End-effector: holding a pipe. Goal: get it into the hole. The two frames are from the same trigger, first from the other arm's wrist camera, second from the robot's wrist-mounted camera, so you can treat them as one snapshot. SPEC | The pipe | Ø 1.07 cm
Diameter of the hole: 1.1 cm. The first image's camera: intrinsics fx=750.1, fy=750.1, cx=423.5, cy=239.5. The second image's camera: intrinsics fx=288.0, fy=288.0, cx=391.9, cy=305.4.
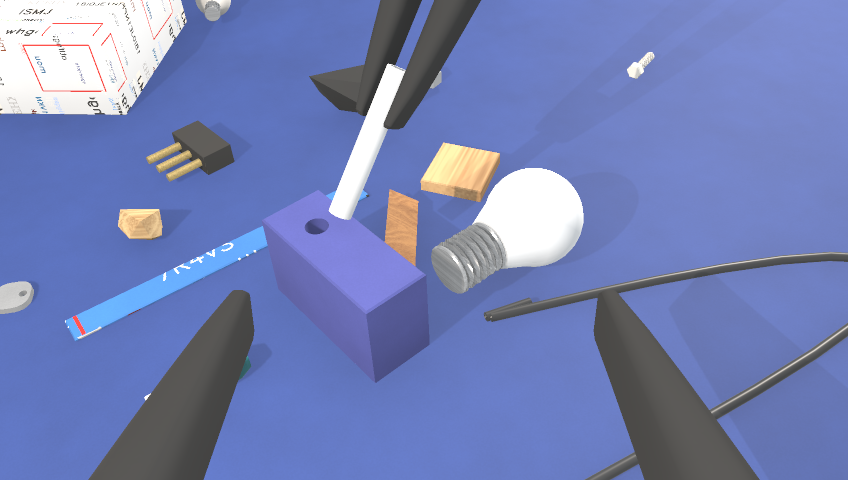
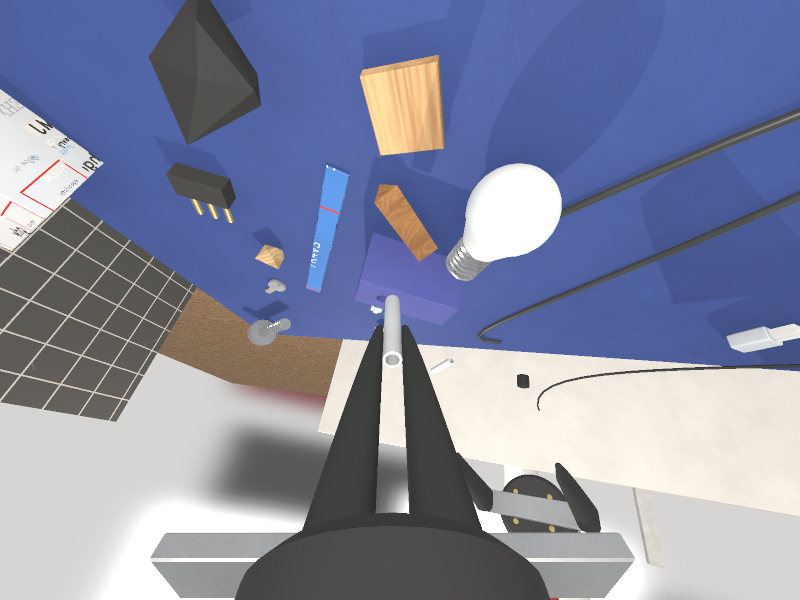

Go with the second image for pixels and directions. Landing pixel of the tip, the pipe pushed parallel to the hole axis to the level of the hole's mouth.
(393, 295)
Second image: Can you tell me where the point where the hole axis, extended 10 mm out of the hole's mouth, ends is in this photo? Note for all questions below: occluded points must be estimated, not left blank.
(380, 310)
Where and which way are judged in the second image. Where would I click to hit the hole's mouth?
(383, 299)
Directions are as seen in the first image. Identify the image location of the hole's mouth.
(316, 226)
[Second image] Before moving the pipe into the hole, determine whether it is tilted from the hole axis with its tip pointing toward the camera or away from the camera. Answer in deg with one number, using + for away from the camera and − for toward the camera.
35
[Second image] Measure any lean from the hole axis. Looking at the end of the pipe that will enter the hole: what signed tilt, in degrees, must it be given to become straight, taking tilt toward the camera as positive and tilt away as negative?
35°
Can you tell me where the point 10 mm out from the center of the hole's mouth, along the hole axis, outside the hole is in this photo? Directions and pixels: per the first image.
(313, 209)
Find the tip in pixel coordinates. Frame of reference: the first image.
(339, 214)
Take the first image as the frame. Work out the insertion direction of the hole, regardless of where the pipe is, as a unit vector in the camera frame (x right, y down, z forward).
[0.04, 0.73, 0.68]
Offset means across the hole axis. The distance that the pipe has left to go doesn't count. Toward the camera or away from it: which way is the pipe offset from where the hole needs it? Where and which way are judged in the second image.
Toward
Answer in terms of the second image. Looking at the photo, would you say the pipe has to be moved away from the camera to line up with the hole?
Yes
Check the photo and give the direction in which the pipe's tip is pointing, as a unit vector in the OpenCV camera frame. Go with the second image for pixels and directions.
[0.00, -0.46, 0.89]
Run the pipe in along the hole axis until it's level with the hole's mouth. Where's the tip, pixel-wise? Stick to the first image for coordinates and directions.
(341, 222)
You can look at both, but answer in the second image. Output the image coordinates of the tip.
(392, 301)
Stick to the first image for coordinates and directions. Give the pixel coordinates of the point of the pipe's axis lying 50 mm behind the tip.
(381, 111)
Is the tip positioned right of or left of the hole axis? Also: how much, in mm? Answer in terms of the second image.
Right, 7 mm
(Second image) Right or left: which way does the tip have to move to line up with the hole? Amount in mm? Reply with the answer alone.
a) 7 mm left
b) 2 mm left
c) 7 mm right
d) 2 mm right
a
